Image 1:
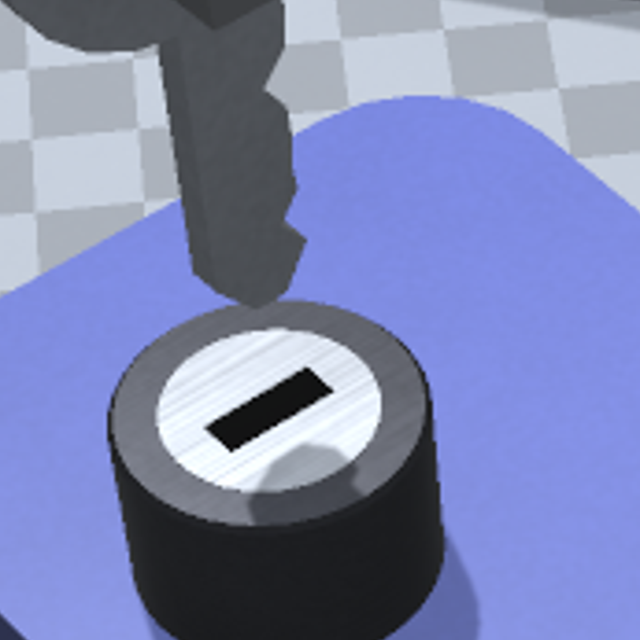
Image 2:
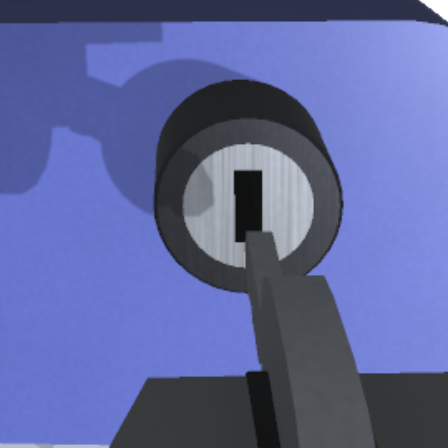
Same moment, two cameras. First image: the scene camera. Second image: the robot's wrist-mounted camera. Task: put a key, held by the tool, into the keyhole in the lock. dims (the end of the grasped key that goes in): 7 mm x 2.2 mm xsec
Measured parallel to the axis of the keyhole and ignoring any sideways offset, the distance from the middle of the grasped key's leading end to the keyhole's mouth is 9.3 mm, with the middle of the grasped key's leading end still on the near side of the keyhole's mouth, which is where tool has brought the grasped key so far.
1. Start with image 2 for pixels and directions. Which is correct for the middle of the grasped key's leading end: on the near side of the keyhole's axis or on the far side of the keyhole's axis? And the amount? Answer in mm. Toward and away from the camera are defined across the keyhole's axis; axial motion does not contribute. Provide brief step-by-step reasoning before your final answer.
Image 2: leading end at (257, 253), keyhole at (248, 206)
Image 1: leading end at (260, 291), keyhole at (269, 409)
Let g be the gap along the axis, d the offset away from image 2's camera, and s the offset to the right in image 2
s ≈ 0.1 mm
In image 2 it looks 4.2 mm out along the axis: 0.4 g + 0.92 d = 4.2
In image 1 it looks 6.7 mm out along the axis: 0.69 g + 0.47 d + 0.55 s = 6.7
Solving: g = 9.3 mm, d = 0.5 mm
Answer: far side, 0.5 mm
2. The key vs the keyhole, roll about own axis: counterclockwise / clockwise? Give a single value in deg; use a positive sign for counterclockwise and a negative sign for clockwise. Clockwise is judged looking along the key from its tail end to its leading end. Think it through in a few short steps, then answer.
Across its leading end, its midline runs from (245, 254) to (269, 253)
Matched to the keyhole, that would run from (245, 253) to (269, 254)
So it's rolled about 2° counterclockwise
Answer: 2
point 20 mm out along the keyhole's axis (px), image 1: (234, 157)
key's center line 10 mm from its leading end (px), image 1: (241, 161)
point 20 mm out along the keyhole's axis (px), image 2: (266, 309)
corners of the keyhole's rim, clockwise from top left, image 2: (234, 170), (261, 170), (261, 242), (234, 241)
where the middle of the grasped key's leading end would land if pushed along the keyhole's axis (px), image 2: (249, 211)
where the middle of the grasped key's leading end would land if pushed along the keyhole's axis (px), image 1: (275, 403)
